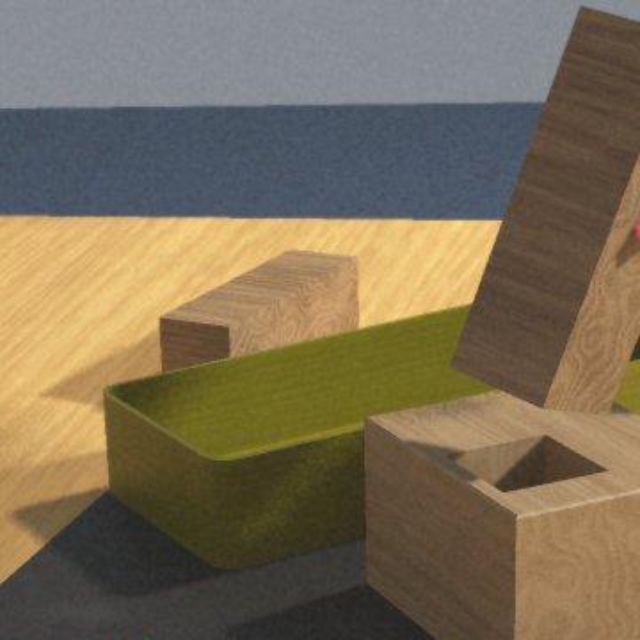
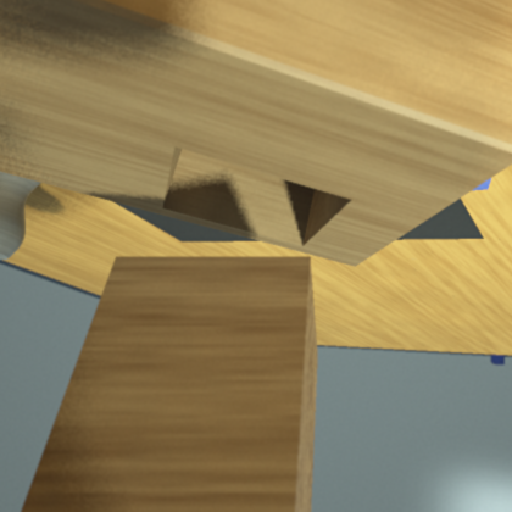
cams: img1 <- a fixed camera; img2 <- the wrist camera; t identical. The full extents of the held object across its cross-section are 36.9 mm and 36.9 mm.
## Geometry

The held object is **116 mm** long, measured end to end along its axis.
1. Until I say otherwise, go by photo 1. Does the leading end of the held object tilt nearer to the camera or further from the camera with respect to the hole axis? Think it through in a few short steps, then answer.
If it were straight, the held object would be seen about 70° from end-on
It's seen about 82° from end-on
Its tail end leans 82 - 70 = 12° further from the camera, so its leading end points nearer to the camera
=> Nearer

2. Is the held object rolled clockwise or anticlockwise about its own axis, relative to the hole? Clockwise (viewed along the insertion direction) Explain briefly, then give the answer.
Across its leading end, its midline runs from (482, 371) to (575, 412)
Matched to the hole, that would run from (498, 373) to (559, 409)
So it's rolled about 22° anticlockwise
=> Anticlockwise

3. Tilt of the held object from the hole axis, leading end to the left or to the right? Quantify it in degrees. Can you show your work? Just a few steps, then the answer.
Leading end at (528, 391)
50 mm back along its center line: (585, 239)
If it were straight, that would be at (530, 237)
The difference has a component of 55.6 px to the right
At about 3.39 px/mm, that's 55.6 / 3.39 = 16.4 mm
Its tail end leans asin(16.4 / 50) = 19° that way, so its leading end points to the left
=> 19 deg left
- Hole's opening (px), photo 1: (525, 462)
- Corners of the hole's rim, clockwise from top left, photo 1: (444, 455), (545, 434), (609, 470), (503, 493)
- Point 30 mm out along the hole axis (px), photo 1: (526, 374)
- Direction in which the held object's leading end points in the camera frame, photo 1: [-0.27, 0.92, 0.29]
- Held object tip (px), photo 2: (227, 311)
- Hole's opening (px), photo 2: (249, 204)
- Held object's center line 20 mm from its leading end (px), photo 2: (211, 403)
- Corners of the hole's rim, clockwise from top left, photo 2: (174, 146), (352, 199), (302, 246), (162, 208)
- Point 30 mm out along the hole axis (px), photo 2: (215, 335)
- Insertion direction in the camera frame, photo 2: [0.16, -0.89, 0.43]
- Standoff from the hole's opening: 24.7 mm
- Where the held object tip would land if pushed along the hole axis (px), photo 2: (254, 205)
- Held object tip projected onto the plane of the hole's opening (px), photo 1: (527, 464)
